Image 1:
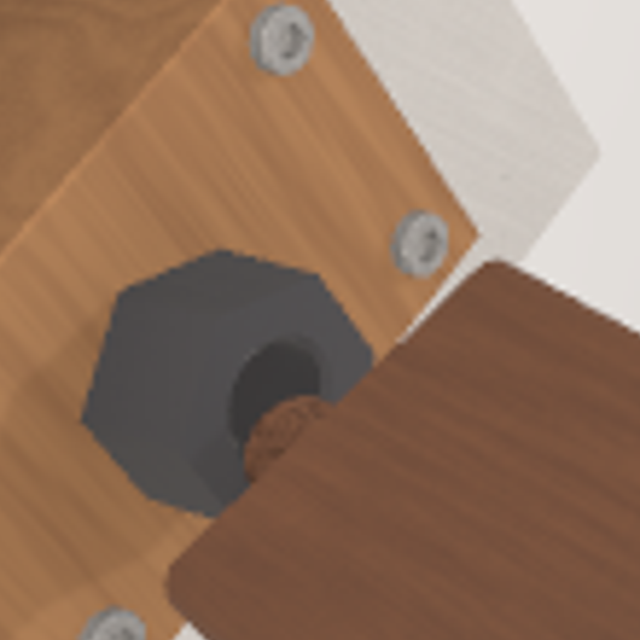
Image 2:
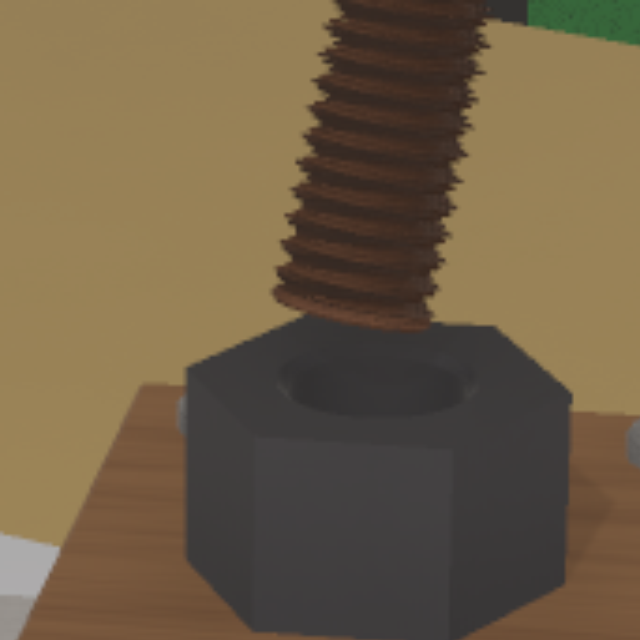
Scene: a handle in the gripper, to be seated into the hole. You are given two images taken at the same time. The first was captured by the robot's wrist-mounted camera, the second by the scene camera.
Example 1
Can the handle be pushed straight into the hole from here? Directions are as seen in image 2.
No. Tilt the handle's rear end 11 deg to the left and 13 deg toward the viewer, pivoting on its tip. Shift the handle 1 mm to the right and 3 mm toward the viewer. Then push it straight in.
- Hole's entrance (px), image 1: (280, 401)
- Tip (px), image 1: (294, 449)
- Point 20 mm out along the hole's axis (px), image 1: (495, 465)
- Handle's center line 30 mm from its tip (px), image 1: (521, 599)
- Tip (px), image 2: (350, 313)
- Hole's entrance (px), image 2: (377, 380)
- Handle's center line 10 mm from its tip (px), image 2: (393, 102)
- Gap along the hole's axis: 2 mm
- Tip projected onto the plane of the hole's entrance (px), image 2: (349, 359)
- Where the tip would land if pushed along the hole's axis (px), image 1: (271, 442)
